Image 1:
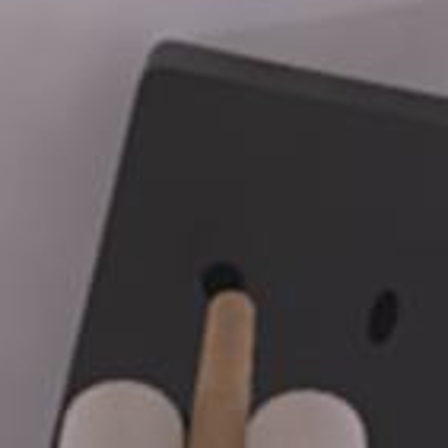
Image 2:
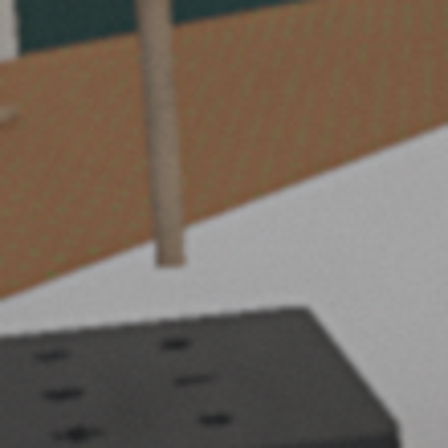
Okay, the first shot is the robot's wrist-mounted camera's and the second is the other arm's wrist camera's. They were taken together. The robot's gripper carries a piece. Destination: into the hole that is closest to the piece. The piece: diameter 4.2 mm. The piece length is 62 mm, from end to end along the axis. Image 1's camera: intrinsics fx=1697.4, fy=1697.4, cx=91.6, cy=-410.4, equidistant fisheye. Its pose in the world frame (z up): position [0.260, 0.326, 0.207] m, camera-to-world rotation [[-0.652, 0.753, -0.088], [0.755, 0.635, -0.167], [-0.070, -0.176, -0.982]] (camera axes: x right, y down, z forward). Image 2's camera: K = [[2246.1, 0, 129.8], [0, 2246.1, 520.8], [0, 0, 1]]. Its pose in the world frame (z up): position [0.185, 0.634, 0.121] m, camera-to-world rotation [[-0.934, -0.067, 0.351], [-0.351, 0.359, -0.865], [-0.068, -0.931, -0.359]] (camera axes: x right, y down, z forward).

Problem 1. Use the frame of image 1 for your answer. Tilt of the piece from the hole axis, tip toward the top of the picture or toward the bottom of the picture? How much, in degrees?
0°

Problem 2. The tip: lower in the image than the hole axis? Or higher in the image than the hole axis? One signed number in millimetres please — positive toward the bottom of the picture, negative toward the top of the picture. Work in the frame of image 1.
0
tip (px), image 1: x=231, y=312
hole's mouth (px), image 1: x=221, y=285
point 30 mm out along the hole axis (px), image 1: x=223, y=363
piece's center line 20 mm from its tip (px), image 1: x=225, y=367
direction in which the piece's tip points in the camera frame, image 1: [0.10, 0.18, 0.98]
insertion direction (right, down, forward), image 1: [0.07, 0.18, 0.98]
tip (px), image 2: x=171, y=265
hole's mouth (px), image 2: x=174, y=343
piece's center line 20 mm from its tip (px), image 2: x=160, y=119
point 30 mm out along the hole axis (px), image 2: x=160, y=129
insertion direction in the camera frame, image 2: [0.07, 0.93, 0.36]
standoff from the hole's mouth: 11 mm
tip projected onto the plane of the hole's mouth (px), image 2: x=176, y=345
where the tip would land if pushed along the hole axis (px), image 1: x=230, y=285
